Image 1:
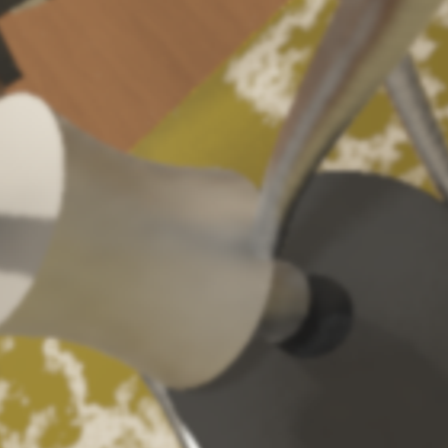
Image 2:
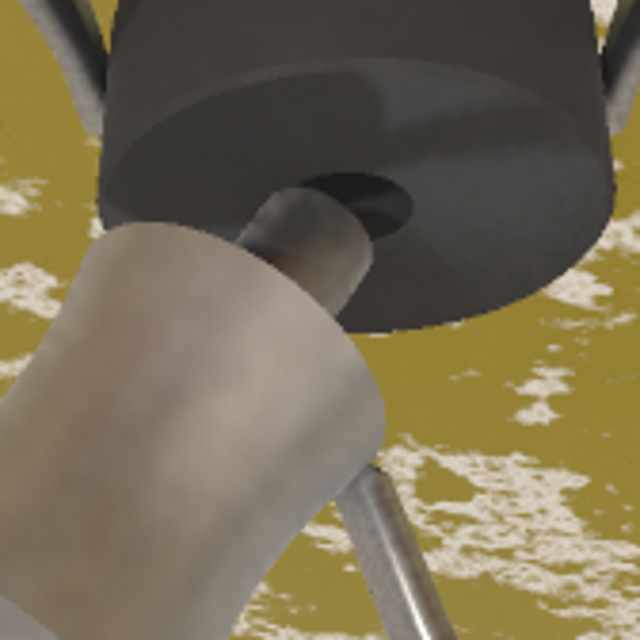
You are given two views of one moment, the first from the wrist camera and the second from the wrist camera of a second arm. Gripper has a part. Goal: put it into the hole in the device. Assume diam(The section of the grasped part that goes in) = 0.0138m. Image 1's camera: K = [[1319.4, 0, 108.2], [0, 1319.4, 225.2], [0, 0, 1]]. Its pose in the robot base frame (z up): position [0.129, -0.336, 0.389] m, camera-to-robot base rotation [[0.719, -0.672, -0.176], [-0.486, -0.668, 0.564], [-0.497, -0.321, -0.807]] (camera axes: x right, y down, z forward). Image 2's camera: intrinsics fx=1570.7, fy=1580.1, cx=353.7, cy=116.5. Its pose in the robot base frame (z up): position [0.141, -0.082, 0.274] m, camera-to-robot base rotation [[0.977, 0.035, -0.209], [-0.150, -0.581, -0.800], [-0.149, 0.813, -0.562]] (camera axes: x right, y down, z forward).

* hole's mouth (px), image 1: (309, 315)
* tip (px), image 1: (281, 303)
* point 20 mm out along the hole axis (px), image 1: (280, 272)
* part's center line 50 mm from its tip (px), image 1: (46, 232)
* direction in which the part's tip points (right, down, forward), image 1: [0.79, 0.25, 0.56]
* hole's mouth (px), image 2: (346, 209)
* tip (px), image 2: (320, 231)
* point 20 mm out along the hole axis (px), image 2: (348, 367)
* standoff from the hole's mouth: 4.5 mm
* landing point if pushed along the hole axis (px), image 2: (320, 197)
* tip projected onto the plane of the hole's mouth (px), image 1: (288, 312)
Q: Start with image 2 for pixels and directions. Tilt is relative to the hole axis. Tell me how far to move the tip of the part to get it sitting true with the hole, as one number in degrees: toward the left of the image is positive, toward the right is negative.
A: 29°
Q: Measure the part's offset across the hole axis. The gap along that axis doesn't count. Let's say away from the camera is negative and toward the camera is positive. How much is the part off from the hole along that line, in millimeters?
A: +2.6 mm
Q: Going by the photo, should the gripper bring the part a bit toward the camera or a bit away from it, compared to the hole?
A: A bit away from the camera, 2.6 mm.
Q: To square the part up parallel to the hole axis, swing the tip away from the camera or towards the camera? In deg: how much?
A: towards, 12 degrees
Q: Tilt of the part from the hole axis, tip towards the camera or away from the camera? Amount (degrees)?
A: away, 12 degrees
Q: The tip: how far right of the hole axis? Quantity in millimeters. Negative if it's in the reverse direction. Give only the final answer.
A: -3.0
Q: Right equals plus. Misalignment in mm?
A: -3.0 mm
